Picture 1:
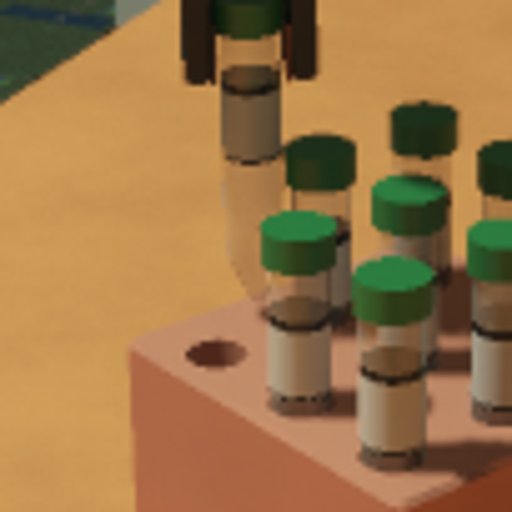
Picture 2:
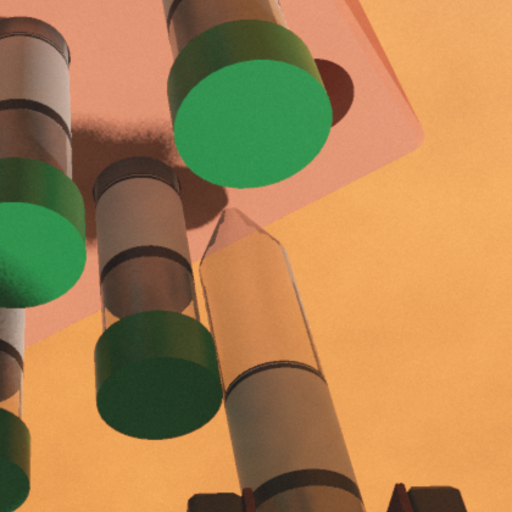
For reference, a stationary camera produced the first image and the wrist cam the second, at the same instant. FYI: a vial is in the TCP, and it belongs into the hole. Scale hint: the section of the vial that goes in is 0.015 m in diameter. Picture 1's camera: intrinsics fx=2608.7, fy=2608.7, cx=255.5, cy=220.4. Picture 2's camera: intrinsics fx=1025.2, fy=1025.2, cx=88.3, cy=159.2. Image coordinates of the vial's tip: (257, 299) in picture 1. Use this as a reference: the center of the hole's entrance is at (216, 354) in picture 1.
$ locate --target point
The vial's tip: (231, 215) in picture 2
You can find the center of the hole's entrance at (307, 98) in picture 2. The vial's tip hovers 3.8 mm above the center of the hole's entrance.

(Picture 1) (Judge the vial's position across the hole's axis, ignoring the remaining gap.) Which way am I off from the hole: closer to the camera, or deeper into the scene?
Deeper into the scene.

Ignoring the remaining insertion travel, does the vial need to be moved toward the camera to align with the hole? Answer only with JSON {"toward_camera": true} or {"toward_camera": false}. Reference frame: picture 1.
{"toward_camera": true}

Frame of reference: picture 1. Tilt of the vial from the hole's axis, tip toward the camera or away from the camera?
Away

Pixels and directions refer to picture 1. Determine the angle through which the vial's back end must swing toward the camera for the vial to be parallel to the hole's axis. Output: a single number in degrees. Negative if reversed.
-1.7

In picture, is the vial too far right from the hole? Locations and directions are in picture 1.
Yes

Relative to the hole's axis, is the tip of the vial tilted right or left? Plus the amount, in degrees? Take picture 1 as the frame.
Right, 0.6°
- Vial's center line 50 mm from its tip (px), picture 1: (251, 121)
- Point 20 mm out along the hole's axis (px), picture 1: (214, 281)
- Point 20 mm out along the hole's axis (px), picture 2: (333, 172)
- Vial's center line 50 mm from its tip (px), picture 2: (287, 443)
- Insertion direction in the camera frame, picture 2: [-0.03, -0.61, 0.79]
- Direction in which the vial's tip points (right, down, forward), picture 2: [-0.04, -0.58, 0.81]
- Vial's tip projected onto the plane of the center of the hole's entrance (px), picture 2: (228, 201)
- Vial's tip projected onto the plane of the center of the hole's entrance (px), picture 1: (257, 313)

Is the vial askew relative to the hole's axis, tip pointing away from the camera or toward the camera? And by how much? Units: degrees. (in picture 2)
Away, 1.4°
